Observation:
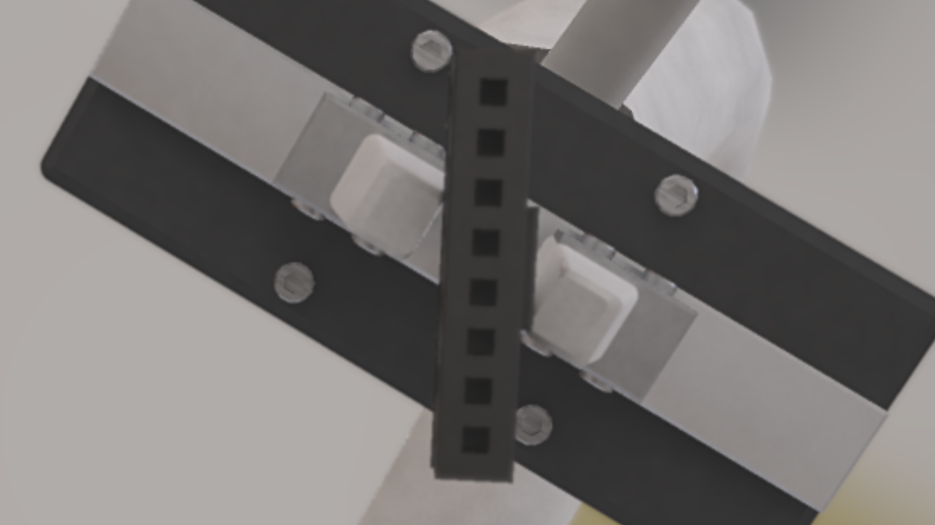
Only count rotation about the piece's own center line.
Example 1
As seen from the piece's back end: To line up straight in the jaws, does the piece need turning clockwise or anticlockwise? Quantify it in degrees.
Anticlockwise, 29 degrees
